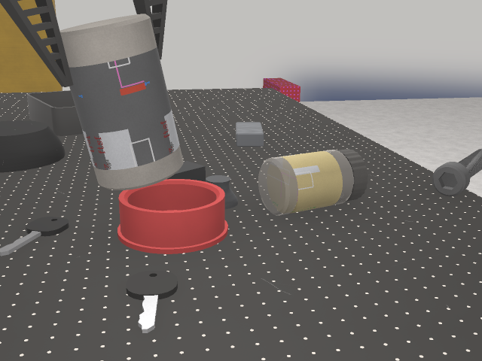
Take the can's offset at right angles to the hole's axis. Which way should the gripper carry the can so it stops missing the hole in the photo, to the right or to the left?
It should carry it to the right.
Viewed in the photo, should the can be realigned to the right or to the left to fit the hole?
Right
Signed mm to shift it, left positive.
-17.8 mm
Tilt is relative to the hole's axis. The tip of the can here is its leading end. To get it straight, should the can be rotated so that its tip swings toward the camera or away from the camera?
Toward the camera
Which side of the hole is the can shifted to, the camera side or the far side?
The camera side, 3.0 mm.
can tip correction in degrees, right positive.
-11.2
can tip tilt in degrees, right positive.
11.2
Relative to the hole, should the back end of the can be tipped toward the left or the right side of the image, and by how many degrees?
Toward the right side, 11.2 degrees
